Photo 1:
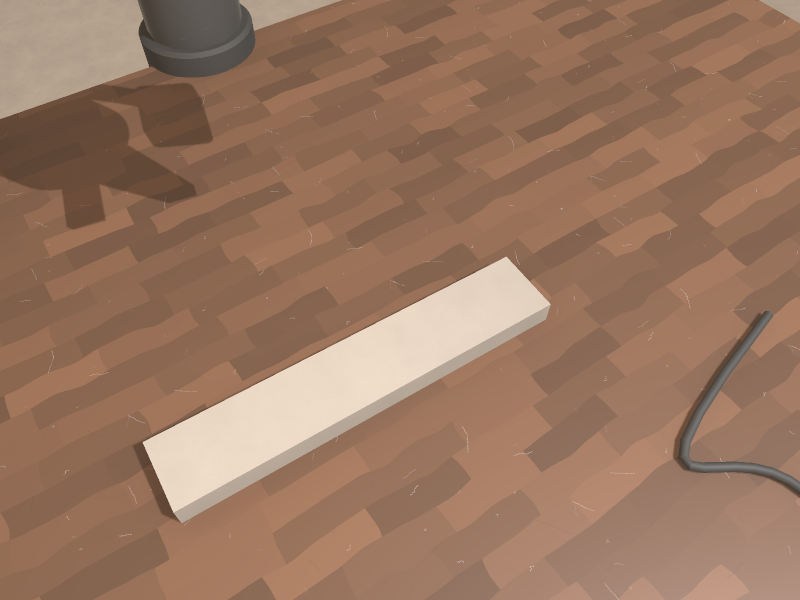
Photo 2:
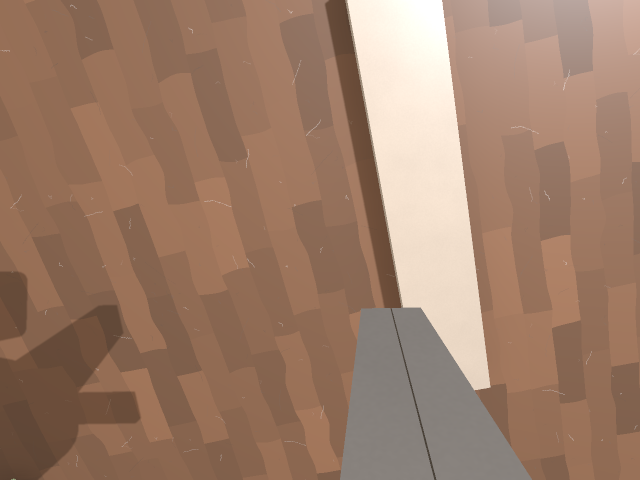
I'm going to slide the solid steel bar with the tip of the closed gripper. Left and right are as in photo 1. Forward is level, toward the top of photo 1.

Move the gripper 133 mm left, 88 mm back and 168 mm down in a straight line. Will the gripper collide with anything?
No
